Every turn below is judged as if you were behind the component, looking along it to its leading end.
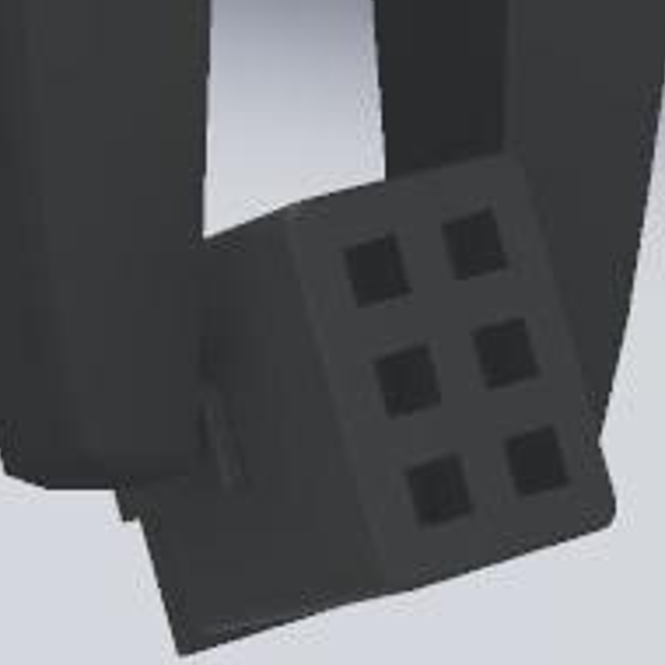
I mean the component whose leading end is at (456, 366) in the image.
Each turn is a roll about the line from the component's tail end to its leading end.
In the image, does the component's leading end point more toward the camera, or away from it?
toward

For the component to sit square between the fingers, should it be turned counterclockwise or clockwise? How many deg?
16 degrees counterclockwise
